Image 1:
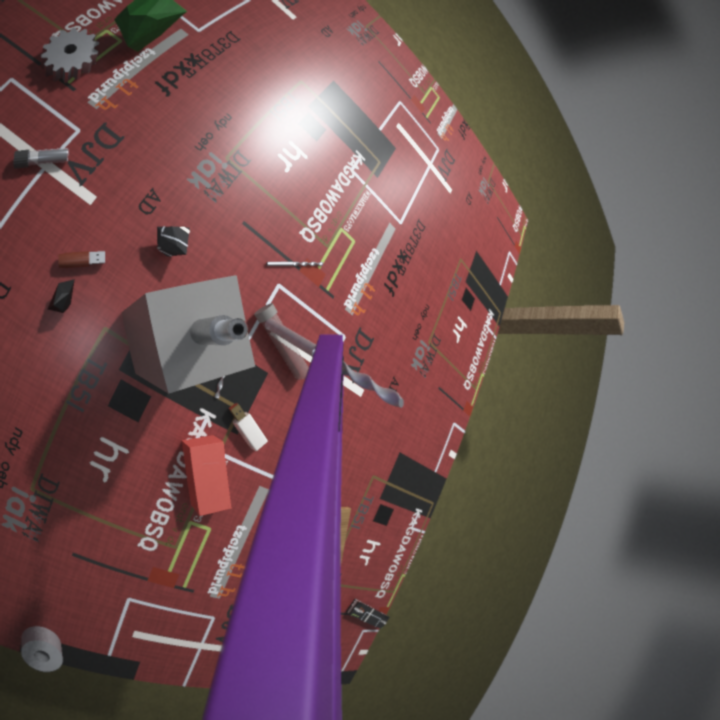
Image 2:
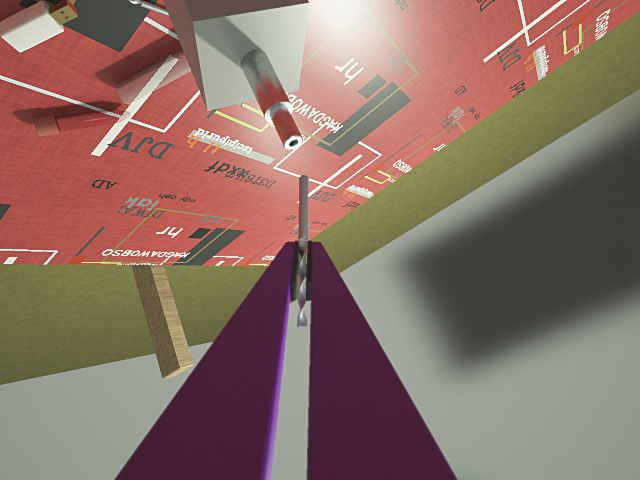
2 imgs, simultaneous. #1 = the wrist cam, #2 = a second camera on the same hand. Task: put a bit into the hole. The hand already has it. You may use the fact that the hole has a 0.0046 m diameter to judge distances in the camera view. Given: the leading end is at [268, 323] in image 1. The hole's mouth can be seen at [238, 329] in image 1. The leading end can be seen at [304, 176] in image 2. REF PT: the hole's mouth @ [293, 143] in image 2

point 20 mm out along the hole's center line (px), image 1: [262, 327]
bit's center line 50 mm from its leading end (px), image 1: [375, 387]
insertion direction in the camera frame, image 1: [-0.65, -0.04, 0.76]
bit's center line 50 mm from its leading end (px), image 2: [302, 301]
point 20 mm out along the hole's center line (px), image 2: [313, 184]
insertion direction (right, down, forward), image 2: [-0.40, -0.86, 0.33]
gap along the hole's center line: 11.9 mm
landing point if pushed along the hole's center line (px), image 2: [292, 153]
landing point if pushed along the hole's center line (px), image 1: [254, 324]
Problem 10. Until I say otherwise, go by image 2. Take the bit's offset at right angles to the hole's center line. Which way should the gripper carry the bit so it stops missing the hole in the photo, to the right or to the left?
It should carry it to the right.
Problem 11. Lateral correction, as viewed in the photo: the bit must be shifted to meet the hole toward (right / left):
Right
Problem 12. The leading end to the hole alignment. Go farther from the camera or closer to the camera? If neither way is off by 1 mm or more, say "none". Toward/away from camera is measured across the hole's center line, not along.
closer
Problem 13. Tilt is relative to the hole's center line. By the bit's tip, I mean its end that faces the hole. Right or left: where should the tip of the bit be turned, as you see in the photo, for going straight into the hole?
left
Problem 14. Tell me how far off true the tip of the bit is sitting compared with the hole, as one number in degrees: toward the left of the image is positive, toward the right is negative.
-23°
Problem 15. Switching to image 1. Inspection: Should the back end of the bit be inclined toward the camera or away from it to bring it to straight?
The back end should be inclined 8° toward the camera.
